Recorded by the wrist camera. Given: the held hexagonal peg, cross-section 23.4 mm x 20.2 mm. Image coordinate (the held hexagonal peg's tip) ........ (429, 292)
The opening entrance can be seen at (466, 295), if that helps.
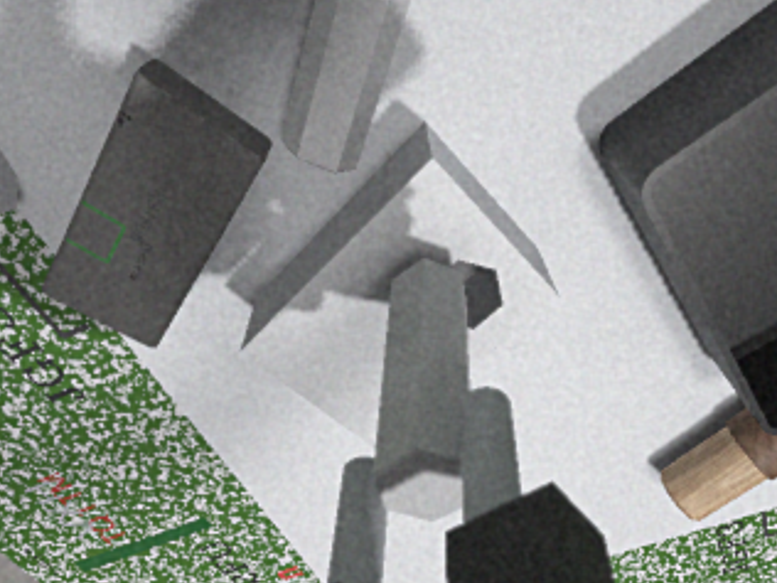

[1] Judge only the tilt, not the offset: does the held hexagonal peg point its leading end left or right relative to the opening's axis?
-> right
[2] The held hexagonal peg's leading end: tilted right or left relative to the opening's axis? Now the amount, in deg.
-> 5 degrees right
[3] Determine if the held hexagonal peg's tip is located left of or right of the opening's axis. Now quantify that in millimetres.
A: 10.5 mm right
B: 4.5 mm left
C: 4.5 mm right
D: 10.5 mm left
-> D
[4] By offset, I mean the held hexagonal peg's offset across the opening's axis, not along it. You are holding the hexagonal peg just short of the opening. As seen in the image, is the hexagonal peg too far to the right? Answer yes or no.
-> No
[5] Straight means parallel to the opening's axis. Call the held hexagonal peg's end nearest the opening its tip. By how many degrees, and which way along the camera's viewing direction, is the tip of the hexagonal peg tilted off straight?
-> 4° toward the camera
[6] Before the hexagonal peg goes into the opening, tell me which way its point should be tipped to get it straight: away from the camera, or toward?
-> Away
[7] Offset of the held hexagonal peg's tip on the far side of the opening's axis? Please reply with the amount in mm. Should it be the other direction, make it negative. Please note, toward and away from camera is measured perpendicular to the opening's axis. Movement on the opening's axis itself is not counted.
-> -8.1
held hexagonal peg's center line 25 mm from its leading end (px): (428, 344)
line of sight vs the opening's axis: 28 degrees
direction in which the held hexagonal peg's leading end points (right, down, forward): [0.00, -0.71, 0.71]
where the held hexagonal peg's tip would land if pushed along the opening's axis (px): (428, 278)
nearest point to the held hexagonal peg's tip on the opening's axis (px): (469, 310)
